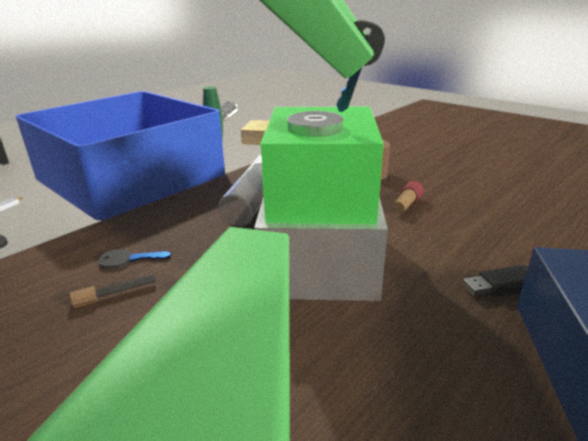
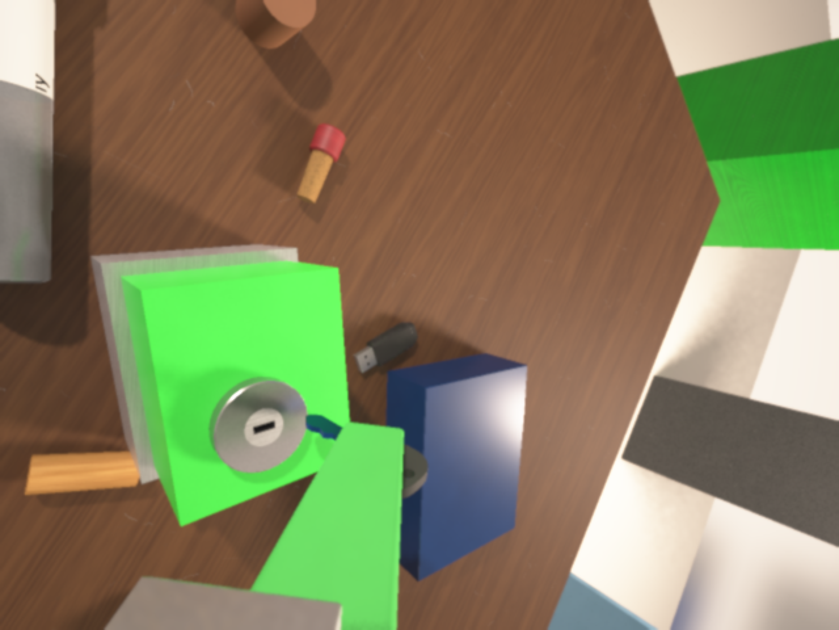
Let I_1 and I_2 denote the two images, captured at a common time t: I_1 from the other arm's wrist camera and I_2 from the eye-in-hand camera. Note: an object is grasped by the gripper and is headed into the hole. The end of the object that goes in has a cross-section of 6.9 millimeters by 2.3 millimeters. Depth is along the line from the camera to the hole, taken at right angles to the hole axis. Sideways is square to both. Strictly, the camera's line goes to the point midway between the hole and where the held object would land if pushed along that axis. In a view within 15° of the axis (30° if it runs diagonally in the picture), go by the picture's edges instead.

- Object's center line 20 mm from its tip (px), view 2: (349, 443)
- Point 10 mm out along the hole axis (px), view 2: (275, 438)
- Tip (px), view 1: (340, 111)
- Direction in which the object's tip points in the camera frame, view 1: [-0.23, 0.74, 0.64]
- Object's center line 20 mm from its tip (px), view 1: (351, 76)
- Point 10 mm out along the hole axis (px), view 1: (315, 99)

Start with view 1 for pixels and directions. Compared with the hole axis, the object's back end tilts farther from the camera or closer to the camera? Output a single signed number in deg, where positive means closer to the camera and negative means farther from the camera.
11

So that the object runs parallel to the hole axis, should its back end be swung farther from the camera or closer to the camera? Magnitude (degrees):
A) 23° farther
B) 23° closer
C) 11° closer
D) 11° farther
D

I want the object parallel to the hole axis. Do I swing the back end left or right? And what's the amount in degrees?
15° left
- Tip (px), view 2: (307, 418)
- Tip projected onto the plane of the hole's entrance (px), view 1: (340, 117)
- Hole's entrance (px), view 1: (315, 117)
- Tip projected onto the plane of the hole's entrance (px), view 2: (302, 414)
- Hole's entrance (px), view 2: (264, 427)
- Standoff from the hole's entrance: 3.7 mm
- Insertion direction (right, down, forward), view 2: [-0.62, -0.15, 0.77]
